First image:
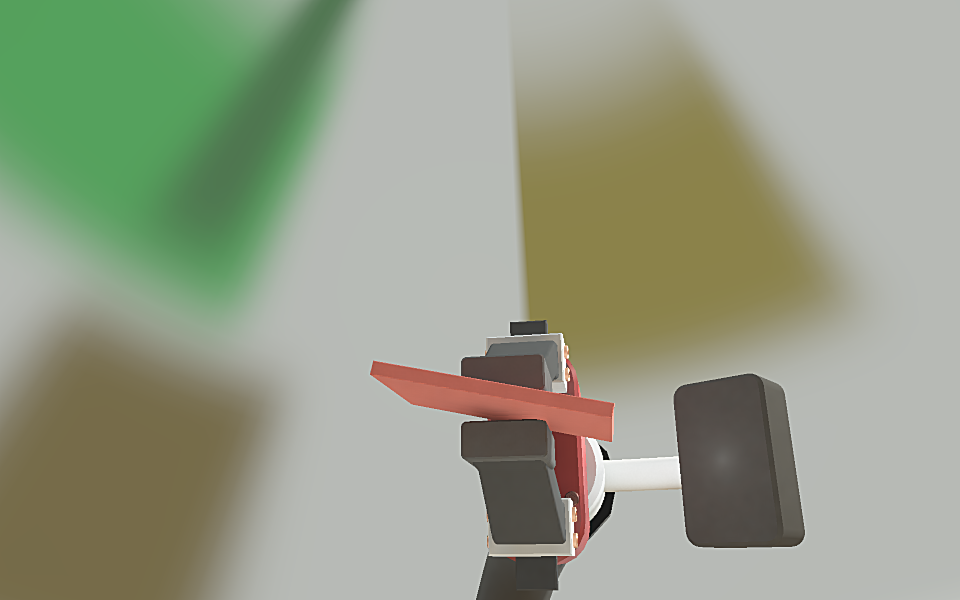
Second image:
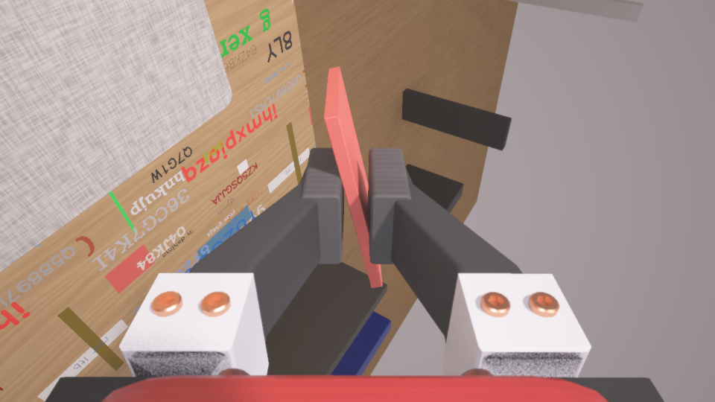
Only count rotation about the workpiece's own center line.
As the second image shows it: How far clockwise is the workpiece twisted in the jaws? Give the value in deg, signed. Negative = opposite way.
-13
